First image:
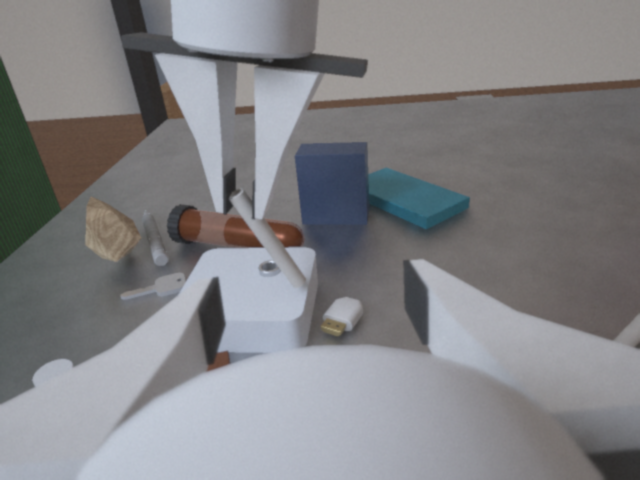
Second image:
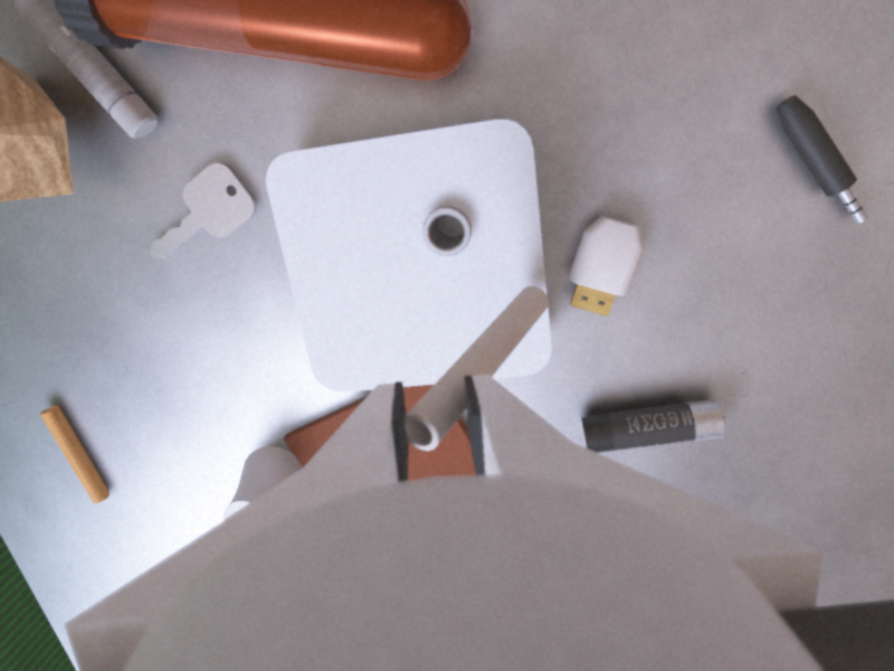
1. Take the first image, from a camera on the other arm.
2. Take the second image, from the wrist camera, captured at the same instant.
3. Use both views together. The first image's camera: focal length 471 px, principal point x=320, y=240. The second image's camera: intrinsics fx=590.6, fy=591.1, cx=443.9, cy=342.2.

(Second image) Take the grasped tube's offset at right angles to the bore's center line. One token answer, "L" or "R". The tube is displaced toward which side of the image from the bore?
R
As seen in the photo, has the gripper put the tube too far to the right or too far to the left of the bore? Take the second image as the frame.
It has put it too far to the right.
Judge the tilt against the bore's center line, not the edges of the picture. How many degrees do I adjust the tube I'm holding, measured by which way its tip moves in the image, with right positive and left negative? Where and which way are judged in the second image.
-22°
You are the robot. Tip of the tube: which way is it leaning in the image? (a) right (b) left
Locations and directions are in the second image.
a
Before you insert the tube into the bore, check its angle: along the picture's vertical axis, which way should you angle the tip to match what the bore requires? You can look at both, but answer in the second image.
Down
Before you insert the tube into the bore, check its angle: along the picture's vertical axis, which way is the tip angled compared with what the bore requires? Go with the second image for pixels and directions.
Up
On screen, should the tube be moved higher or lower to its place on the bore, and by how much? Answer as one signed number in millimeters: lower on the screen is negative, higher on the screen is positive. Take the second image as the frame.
+20.0 mm
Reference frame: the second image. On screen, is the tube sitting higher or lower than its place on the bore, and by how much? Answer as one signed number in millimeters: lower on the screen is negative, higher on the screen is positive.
-20.0 mm
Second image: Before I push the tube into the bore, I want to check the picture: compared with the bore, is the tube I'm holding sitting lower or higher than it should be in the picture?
lower
